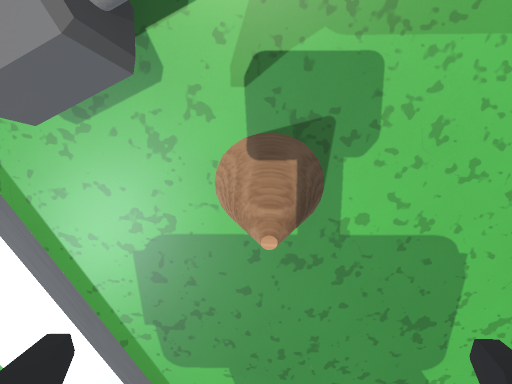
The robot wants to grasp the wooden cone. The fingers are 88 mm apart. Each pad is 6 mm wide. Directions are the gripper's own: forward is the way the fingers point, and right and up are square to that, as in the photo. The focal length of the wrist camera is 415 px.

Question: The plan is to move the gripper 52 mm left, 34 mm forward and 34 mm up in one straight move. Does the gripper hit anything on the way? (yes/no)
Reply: no
